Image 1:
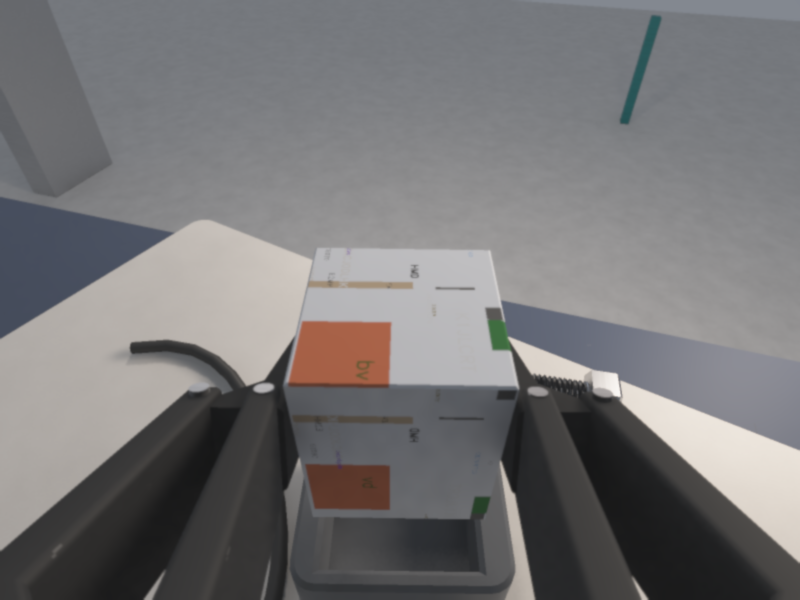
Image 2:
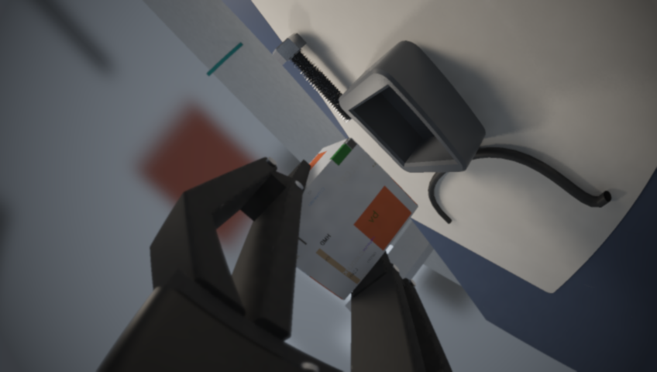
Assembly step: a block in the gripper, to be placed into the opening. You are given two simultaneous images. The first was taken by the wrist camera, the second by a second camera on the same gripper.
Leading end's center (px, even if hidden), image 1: (399, 443)
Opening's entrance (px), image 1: (399, 491)
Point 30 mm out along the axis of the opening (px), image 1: (400, 450)
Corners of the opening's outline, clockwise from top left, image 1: (335, 428), (466, 430), (480, 570), (317, 567)
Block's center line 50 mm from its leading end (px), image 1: (401, 345)
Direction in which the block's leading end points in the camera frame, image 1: [-0.01, 0.75, 0.66]
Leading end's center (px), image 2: (366, 173)
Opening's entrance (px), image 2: (398, 133)
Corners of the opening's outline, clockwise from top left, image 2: (350, 111), (388, 87), (453, 162), (403, 165)
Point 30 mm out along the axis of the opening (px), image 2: (370, 168)
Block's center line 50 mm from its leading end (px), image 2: (313, 238)
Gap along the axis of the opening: 33.9 mm
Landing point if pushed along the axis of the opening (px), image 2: (398, 133)
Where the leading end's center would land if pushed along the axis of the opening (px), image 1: (399, 491)
